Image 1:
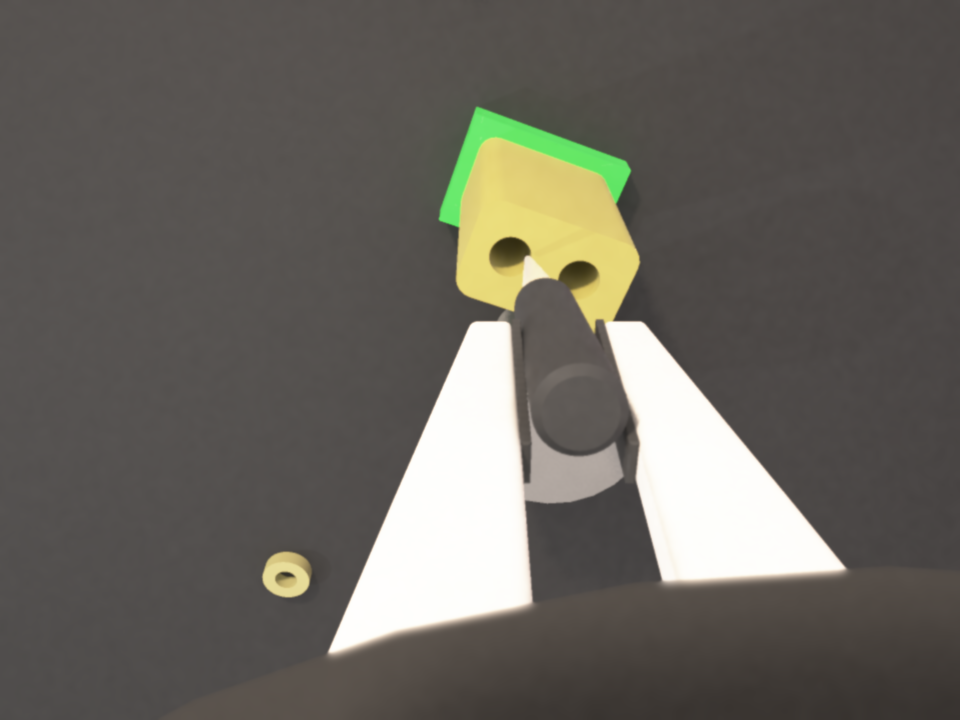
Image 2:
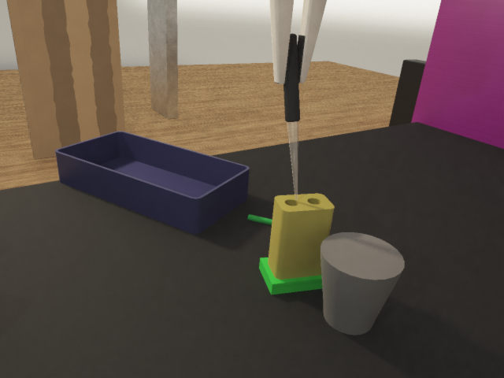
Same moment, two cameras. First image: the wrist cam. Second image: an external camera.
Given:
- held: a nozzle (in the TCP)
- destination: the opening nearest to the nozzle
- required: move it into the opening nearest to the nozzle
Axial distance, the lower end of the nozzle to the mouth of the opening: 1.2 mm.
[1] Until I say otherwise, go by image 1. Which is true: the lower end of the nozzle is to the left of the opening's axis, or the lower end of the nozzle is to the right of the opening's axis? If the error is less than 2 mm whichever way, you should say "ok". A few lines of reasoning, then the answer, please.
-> Tip at (528, 259), opening at (510, 256)
Gap along the axis ≈ 1.2 mm
Pushed straight in, it lands at (527, 257)
Its miss has a component of 17.4 px to the right
Scale that way ≈ 4.55 px/mm
Offset = 17.4 / 4.55 = 3.8 mm
Final answer: Right

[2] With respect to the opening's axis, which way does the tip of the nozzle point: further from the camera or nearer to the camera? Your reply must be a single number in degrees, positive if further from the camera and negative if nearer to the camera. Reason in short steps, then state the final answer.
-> Tip at (528, 259)
50 mm back along its center line: (543, 303)
If it were straight, that would be at (543, 370)
The difference has a component of 63.3 px nearer to the camera
At about 5.41 px/mm, that's 63.3 / 5.41 = 11.7 mm
Its tail end leans asin(11.7 / 50) = 14° that way, so its tip points further from the camera
Final answer: 14
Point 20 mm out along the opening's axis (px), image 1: (513, 294)
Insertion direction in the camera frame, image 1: [0.00, -0.48, 0.88]
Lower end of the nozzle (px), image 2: (296, 199)
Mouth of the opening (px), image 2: (291, 202)
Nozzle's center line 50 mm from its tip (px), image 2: (292, 125)
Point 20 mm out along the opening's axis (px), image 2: (295, 175)
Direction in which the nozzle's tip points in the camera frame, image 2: [0.07, 0.97, 0.25]
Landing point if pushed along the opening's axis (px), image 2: (296, 201)
